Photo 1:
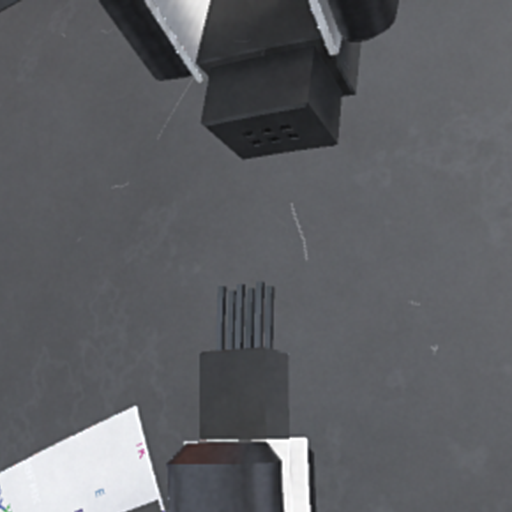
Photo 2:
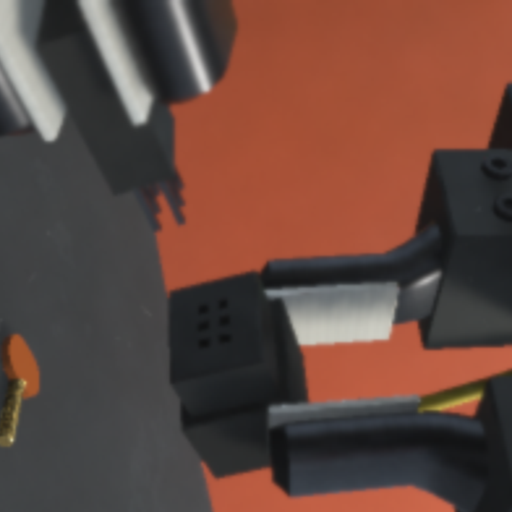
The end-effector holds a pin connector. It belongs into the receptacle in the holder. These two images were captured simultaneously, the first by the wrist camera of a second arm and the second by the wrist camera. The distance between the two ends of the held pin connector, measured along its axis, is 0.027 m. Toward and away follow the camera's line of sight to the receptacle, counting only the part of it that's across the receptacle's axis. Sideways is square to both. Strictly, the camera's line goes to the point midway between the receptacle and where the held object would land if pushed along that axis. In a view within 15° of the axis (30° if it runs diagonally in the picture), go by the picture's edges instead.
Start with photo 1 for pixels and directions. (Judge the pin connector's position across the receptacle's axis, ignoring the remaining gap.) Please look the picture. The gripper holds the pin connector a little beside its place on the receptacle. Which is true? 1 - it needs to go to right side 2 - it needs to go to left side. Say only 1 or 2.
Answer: 1
